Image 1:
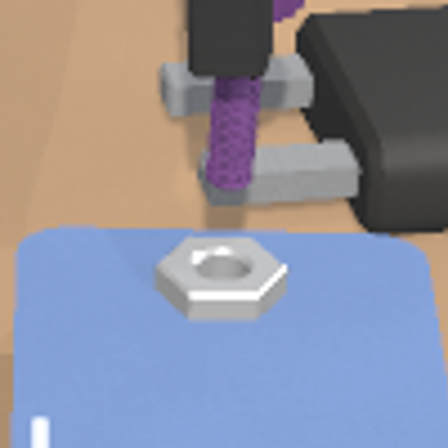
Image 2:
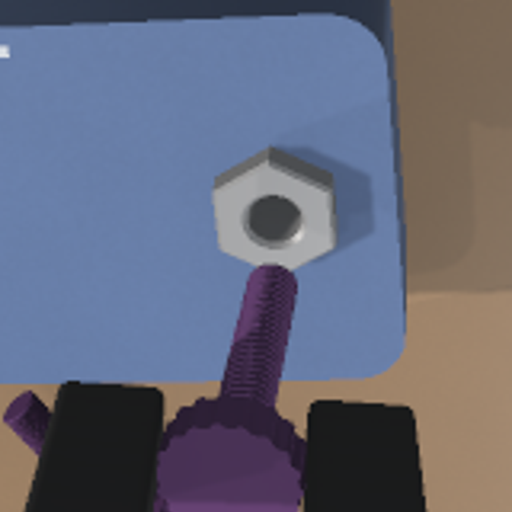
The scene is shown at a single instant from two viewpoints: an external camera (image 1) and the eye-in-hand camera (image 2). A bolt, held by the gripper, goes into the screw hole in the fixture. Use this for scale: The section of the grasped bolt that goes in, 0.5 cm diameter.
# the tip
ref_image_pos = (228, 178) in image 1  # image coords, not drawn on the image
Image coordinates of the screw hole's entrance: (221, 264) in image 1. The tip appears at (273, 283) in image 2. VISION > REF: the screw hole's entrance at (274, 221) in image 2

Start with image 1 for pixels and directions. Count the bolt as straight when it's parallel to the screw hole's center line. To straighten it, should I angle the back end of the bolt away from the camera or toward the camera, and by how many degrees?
Away from the camera, 3 degrees
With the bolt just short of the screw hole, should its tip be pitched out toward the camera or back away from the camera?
Out toward the camera
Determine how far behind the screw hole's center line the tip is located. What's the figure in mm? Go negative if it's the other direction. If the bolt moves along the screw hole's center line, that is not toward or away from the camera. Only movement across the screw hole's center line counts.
+0.8
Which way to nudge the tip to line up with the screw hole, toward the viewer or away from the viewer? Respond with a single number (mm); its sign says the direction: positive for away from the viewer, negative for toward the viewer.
-0.8
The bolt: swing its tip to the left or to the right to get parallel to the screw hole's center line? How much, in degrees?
right, 2°
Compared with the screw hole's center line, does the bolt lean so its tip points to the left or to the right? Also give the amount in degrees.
left, 2°
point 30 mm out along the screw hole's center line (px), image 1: (236, 7)
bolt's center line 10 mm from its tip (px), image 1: (236, 95)
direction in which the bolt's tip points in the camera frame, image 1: [-0.07, 0.81, 0.58]
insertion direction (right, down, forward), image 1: [-0.05, 0.84, 0.54]
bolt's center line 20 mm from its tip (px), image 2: (238, 437)
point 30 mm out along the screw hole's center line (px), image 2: (239, 431)
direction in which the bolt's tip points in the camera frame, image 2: [0.13, -0.41, 0.90]
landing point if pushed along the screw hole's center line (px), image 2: (282, 224)
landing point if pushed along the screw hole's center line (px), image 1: (224, 260)
